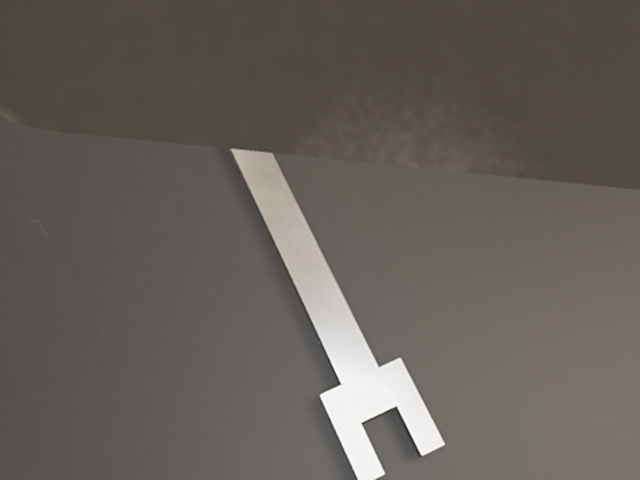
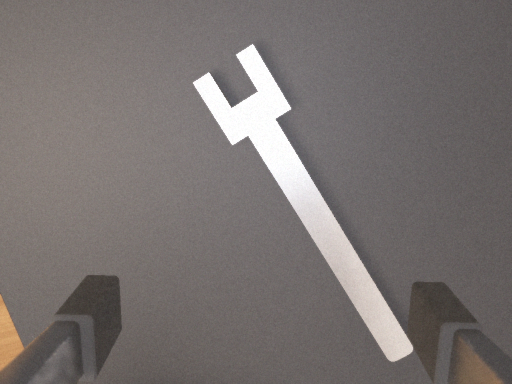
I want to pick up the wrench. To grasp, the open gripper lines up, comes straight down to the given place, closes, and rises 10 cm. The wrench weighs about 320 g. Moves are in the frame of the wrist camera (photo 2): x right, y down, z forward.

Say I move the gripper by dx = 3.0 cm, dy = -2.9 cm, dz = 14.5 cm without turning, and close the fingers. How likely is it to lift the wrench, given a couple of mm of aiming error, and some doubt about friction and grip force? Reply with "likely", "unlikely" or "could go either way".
likely

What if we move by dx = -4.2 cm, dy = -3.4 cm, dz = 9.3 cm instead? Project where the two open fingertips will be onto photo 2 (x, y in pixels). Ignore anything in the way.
[84, 188] and [258, 191]

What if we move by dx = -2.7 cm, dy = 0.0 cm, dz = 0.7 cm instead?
[36, 298] and [310, 304]

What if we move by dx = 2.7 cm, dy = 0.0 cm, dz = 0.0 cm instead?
[215, 303] and [502, 309]

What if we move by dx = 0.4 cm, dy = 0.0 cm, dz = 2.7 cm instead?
[153, 284] and [395, 289]

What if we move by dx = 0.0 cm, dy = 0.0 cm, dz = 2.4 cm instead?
[140, 287] and [386, 292]

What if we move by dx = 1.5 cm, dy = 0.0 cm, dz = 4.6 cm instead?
[193, 276] and [411, 281]

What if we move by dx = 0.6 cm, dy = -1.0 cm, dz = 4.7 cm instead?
[170, 248] and [386, 253]

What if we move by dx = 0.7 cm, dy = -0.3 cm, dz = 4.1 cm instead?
[170, 269] and [393, 274]
